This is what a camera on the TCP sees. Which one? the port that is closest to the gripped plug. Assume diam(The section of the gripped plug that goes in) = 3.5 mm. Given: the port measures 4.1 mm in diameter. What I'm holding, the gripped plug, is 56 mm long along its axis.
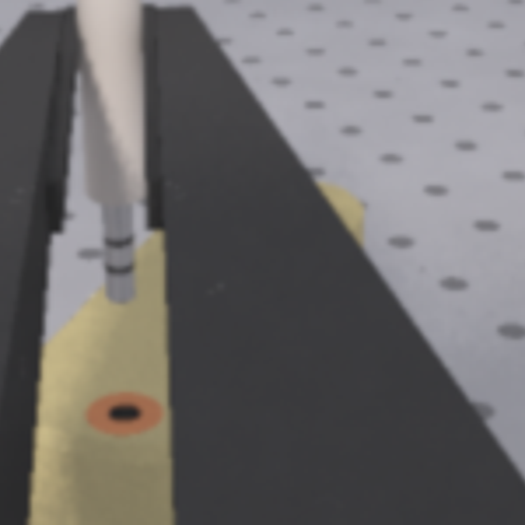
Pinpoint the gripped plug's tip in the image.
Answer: [120, 298]
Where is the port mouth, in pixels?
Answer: [124, 413]
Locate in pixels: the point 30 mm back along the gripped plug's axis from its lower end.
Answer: [111, 58]
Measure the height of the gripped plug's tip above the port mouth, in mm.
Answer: 16.9 mm
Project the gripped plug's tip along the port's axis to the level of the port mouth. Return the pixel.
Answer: [125, 432]
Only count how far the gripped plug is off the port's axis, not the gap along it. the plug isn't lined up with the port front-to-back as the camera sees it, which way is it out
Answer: forward, toward the camera
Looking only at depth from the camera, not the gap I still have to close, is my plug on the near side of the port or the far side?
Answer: It's on the near side.
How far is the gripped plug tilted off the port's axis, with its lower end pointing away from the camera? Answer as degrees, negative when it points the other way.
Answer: 7
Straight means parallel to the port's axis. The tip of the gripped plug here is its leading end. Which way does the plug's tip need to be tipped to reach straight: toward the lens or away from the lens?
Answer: Toward the lens, by 7°.
